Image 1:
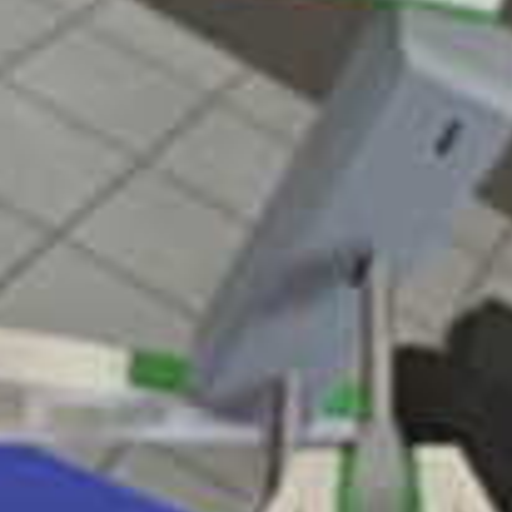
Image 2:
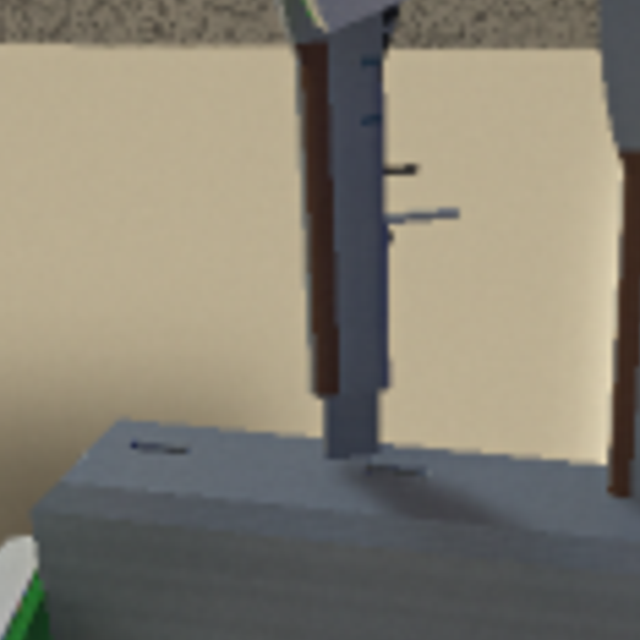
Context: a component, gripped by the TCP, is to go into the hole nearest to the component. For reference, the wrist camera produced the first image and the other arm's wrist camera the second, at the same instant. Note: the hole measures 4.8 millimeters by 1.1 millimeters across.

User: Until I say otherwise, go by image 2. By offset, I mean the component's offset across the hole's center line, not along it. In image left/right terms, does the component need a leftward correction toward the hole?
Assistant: No

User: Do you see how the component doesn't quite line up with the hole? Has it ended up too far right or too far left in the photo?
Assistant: It's ended up too far left.

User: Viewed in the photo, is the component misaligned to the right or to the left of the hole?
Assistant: Left

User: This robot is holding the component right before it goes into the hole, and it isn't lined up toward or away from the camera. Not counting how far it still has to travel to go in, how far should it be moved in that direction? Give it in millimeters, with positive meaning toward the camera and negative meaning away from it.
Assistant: +1 mm

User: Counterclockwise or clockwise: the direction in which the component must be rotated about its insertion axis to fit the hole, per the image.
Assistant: clockwise
